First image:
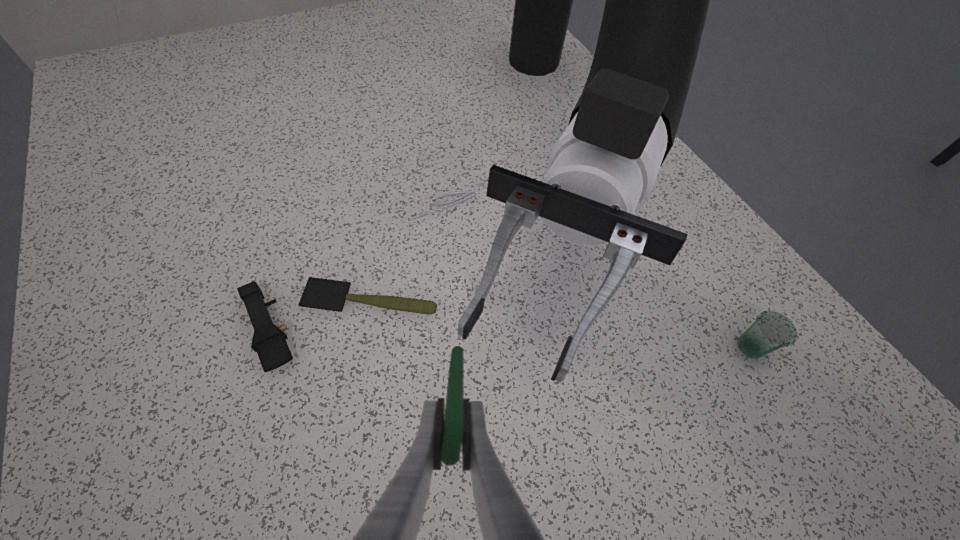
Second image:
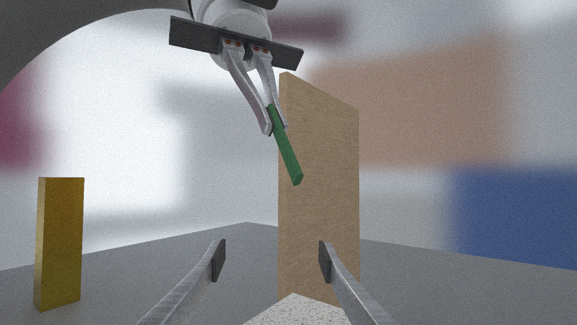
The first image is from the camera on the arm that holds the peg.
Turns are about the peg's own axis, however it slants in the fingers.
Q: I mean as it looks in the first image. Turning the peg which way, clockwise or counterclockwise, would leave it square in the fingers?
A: counterclockwise

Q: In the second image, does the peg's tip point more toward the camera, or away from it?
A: toward

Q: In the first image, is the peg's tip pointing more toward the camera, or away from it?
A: away
